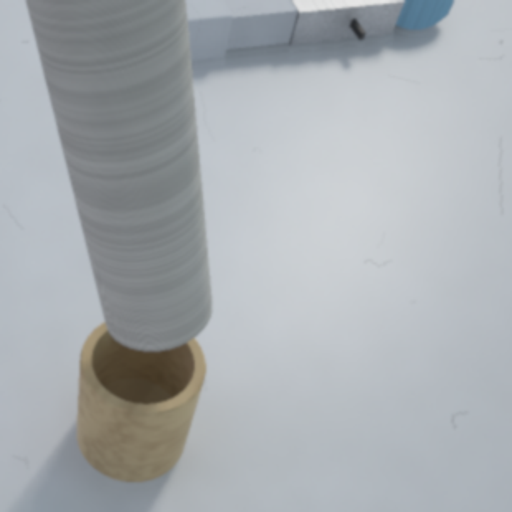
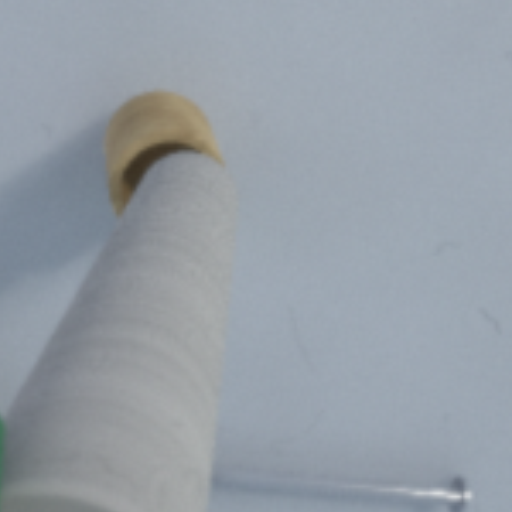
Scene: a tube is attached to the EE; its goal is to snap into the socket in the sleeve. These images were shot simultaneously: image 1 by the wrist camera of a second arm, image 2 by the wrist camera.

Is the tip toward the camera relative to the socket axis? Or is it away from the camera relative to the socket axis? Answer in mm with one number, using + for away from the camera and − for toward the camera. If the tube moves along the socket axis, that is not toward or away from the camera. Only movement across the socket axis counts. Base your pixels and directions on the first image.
3
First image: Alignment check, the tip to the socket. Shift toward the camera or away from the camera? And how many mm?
Toward, 3 mm
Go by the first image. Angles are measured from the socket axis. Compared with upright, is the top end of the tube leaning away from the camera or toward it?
away
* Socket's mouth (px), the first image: [143, 360]
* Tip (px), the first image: [157, 310]
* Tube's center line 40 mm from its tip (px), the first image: [119, 80]
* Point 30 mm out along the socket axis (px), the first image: [164, 235]
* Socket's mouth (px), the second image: [169, 188]
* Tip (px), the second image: [187, 202]
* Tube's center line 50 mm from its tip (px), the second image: [164, 274]
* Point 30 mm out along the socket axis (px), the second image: [184, 257]
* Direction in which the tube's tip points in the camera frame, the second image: [0.21, -0.31, 0.93]
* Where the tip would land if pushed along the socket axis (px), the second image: [182, 180]
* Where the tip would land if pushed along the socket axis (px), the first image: [151, 349]
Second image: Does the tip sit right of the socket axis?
Yes
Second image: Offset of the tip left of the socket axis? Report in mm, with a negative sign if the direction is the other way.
-3
